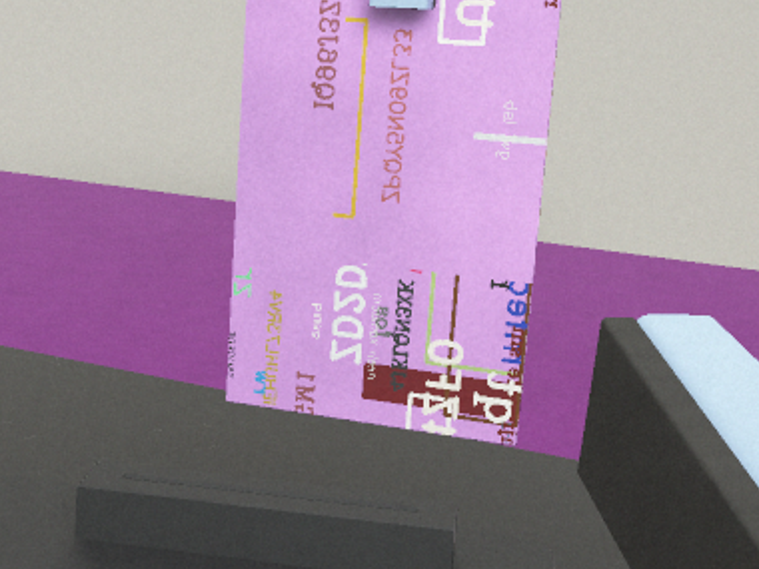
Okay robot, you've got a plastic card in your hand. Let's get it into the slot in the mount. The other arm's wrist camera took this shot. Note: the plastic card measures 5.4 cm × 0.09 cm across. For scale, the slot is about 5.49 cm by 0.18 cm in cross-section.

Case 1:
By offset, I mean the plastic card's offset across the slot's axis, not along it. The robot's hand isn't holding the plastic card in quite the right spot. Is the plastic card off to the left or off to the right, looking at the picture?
It's off to the right.

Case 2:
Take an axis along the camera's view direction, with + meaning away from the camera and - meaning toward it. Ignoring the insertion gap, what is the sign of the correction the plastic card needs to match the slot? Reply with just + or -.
+

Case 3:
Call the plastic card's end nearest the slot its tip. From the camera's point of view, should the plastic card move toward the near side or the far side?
Toward the far side.

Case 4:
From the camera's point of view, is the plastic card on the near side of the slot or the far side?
The near side.

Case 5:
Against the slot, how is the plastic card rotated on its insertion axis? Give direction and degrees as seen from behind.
Clockwise 9°

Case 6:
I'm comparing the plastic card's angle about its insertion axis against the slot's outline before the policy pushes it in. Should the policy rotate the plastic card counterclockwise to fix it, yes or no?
Yes.

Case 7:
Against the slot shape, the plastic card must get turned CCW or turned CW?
CCW

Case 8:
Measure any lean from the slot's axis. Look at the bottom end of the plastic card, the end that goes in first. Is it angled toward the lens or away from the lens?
away
